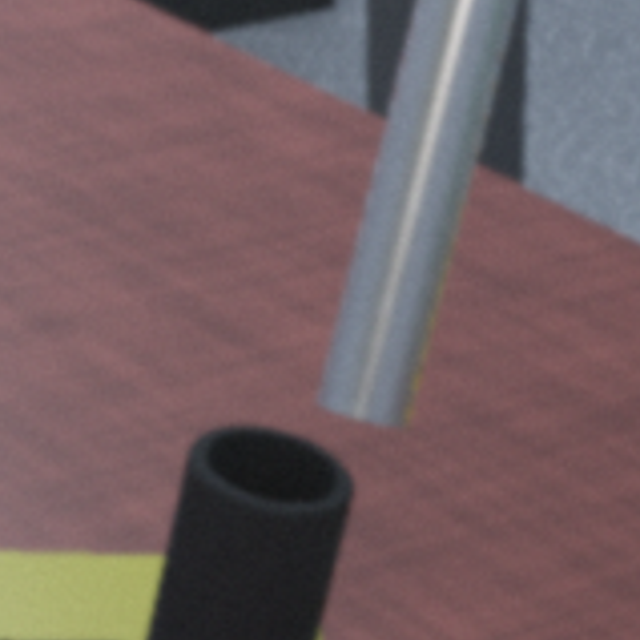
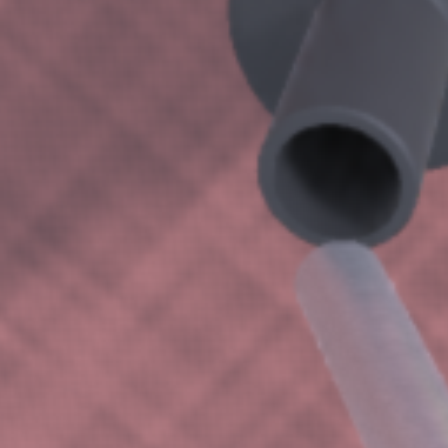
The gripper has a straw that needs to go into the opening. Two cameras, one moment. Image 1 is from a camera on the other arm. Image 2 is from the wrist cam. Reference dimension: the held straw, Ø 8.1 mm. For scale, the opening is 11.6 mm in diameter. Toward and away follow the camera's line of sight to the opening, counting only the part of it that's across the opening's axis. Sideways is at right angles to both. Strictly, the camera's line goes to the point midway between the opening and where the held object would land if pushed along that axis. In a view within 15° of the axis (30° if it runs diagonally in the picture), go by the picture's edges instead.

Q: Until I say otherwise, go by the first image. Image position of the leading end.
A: [361, 414]

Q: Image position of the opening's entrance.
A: [272, 467]

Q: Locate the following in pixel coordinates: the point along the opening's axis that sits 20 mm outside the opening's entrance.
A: [321, 262]

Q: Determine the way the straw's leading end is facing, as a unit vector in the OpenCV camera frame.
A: [-0.25, 0.97, 0.00]

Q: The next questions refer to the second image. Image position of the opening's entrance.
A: [337, 182]

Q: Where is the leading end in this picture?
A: [339, 281]

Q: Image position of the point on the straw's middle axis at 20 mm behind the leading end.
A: [394, 393]

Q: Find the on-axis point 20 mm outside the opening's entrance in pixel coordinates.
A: [301, 294]

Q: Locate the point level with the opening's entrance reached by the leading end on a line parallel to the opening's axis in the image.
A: [350, 243]

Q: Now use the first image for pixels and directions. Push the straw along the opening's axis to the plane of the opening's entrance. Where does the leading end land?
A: [343, 485]

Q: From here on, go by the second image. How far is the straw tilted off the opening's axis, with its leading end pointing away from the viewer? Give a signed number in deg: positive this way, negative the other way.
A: 9

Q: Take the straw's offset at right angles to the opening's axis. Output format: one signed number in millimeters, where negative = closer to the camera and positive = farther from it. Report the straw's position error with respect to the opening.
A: 5.7

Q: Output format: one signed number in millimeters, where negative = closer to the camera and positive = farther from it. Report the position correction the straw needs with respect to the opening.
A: -5.7

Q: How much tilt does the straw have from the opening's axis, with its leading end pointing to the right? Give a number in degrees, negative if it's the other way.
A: -20

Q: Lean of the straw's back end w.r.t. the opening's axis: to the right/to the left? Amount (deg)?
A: Right, 20 degrees
